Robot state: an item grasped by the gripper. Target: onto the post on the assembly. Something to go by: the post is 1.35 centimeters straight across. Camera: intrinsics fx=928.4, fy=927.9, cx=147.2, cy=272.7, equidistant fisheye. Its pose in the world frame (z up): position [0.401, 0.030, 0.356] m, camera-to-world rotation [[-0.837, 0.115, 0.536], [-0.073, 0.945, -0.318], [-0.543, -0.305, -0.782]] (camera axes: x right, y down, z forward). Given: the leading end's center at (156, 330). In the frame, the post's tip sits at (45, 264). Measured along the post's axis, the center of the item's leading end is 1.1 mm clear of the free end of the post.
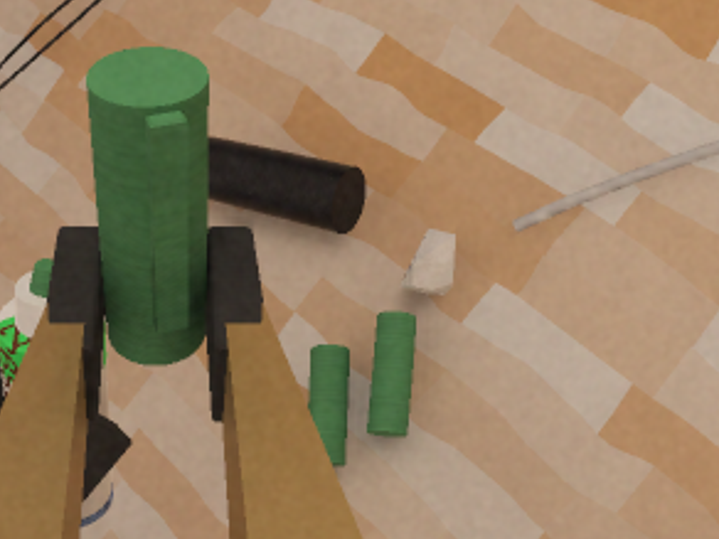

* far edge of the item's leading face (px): (152, 297)
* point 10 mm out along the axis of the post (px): (41, 218)
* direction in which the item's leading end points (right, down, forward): [0.03, 0.75, 0.67]
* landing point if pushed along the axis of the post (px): (156, 335)
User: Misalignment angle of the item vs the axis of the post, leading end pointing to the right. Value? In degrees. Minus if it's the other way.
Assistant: 2
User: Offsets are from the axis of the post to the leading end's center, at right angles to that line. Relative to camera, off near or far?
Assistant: Near
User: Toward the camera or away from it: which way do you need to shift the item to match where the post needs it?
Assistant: Away
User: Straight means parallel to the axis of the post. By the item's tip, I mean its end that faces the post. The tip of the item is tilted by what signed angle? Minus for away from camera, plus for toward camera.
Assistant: -7°
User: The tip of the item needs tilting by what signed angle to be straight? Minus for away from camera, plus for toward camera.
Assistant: +7°
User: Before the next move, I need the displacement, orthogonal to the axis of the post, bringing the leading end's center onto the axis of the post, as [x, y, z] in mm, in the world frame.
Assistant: [24.9, -15.3, 1.3]
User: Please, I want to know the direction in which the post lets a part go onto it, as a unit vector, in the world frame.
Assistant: [0.40, 0.59, -0.70]
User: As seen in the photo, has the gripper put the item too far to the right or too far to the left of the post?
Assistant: It has put it too far to the right.
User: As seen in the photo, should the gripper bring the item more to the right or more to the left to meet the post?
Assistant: It should bring it more to the left.
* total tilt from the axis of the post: 7°
